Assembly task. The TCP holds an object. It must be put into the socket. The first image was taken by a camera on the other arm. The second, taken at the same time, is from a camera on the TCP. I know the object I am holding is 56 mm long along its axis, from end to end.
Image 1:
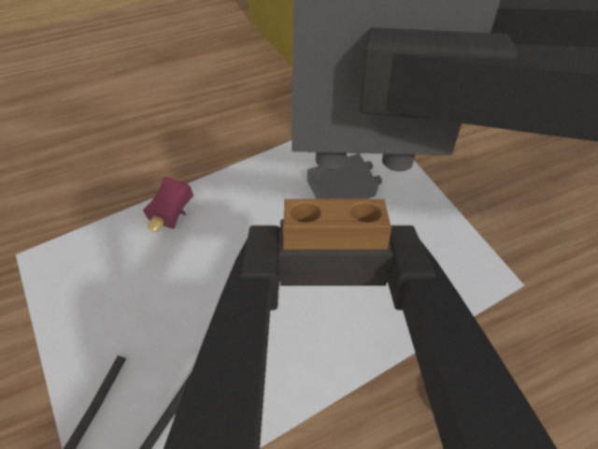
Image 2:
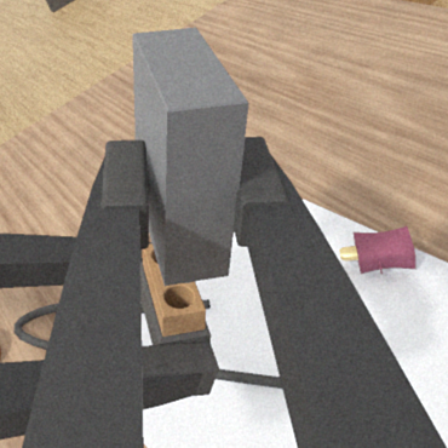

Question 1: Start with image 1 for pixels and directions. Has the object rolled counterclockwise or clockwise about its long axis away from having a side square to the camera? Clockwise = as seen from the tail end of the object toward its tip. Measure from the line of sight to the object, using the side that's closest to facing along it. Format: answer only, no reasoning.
Counterclockwise
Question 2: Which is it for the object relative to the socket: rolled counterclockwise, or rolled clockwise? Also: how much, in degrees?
0.5° clockwise
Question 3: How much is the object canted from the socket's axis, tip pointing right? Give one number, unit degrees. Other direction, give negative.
-1.2
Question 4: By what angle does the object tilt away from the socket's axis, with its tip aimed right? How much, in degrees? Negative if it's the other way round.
-1.2
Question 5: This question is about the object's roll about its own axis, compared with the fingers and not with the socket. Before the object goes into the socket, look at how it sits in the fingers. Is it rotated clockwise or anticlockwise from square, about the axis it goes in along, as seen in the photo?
It's rotated anticlockwise from square.
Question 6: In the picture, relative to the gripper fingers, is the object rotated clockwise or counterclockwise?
It's rotated counterclockwise.
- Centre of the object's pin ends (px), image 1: [363, 163]
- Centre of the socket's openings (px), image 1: [335, 211]
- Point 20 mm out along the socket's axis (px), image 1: [340, 149]
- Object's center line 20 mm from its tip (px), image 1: [375, 87]
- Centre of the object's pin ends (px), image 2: [177, 250]
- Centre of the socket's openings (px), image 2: [172, 274]
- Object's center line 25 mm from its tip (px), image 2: [180, 178]
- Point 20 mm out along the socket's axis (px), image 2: [172, 224]
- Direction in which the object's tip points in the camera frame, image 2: [0.02, 0.81, 0.59]
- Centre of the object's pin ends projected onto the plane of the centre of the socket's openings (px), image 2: [176, 290]
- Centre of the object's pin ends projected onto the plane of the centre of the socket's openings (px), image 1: [357, 211]
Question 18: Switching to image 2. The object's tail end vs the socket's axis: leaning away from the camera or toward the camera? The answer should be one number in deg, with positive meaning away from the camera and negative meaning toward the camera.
-1.2
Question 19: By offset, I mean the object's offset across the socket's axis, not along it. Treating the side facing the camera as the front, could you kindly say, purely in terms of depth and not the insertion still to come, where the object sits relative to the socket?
In front of it
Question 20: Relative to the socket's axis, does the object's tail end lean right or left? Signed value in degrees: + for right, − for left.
0.3
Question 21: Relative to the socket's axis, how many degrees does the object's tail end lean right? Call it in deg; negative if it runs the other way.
0.3
